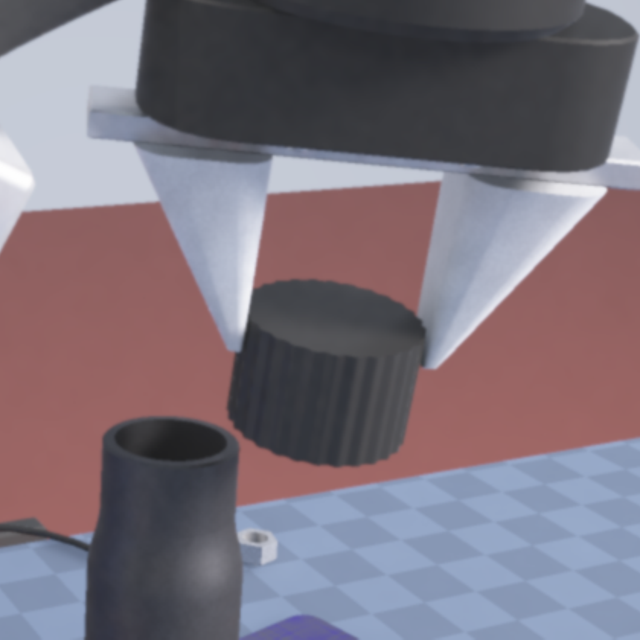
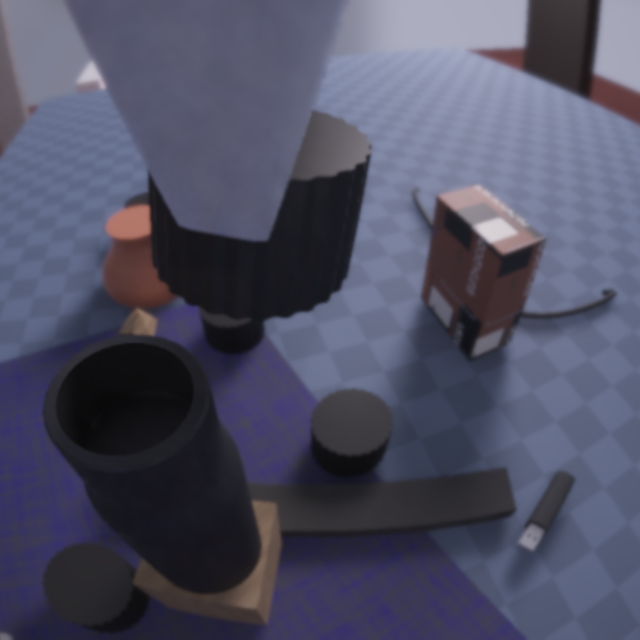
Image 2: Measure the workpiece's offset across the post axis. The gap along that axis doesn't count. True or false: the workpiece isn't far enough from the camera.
False
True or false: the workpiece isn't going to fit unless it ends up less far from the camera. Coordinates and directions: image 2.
True
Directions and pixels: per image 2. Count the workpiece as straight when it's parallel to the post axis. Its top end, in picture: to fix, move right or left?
left
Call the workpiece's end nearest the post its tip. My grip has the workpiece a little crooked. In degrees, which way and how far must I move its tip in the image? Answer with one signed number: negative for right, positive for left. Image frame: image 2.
-8.6°
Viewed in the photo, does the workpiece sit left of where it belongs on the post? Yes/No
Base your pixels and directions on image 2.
No
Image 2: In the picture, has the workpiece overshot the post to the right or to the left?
It has overshot to the right.
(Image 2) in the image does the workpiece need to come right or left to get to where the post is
left
